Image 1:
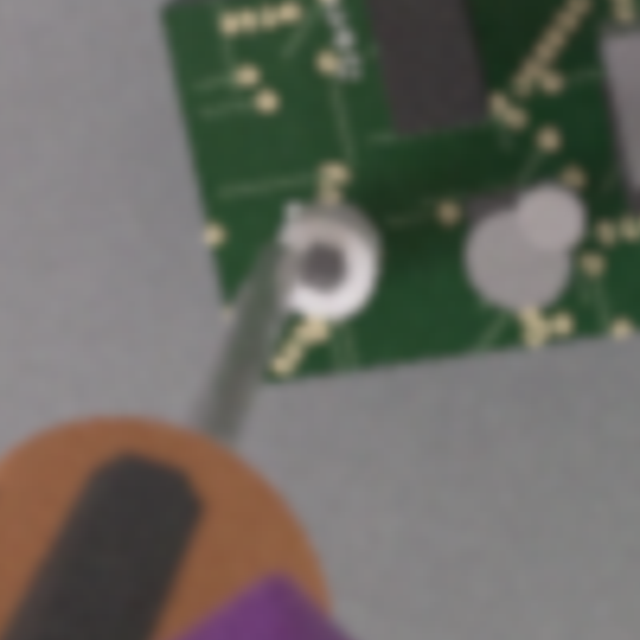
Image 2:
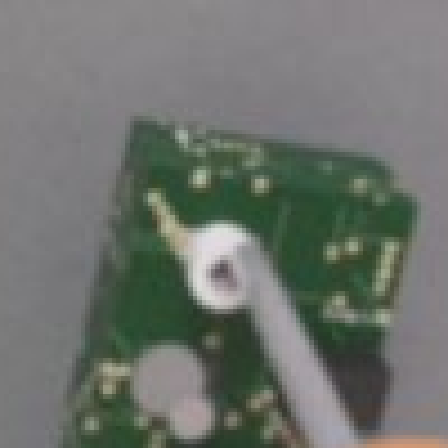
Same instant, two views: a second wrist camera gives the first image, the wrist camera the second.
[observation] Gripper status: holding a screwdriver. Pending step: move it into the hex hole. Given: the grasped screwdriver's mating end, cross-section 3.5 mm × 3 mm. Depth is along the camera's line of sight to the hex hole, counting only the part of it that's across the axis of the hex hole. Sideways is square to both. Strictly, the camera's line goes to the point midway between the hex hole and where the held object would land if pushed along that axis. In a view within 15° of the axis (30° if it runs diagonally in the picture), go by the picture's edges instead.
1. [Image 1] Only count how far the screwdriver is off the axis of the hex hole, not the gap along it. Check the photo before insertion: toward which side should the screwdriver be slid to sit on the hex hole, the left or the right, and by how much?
The right, 2.8 mm

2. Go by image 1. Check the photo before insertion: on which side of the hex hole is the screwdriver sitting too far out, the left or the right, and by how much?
The left, 2.8 mm
